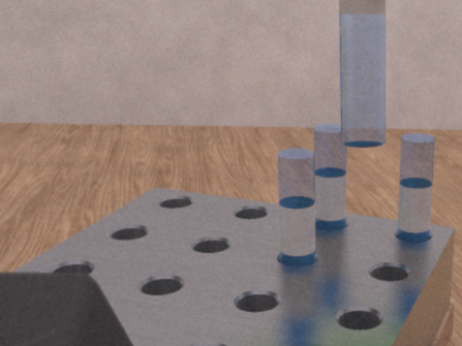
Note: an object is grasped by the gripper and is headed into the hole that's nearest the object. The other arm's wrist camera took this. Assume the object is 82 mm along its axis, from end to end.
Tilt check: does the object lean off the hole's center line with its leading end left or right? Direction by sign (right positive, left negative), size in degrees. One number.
1

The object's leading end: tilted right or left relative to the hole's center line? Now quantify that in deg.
1 degree right

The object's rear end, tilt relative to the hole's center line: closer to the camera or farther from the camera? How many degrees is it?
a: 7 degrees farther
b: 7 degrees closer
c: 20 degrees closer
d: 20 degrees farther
a

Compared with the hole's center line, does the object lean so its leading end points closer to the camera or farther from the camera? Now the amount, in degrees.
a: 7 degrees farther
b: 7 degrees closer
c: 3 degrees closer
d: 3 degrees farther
b

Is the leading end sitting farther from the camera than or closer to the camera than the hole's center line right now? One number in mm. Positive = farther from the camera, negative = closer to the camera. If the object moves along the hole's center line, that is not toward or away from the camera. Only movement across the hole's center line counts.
-1.1
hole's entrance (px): (359, 317)
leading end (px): (363, 144)
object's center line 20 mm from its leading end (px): (362, 81)
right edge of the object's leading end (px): (383, 144)
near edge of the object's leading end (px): (363, 147)
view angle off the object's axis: 80 degrees
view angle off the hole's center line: 60 degrees
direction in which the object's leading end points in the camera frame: [0.00, 0.97, 0.26]

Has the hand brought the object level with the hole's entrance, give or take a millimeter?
no
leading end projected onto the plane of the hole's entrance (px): (360, 319)
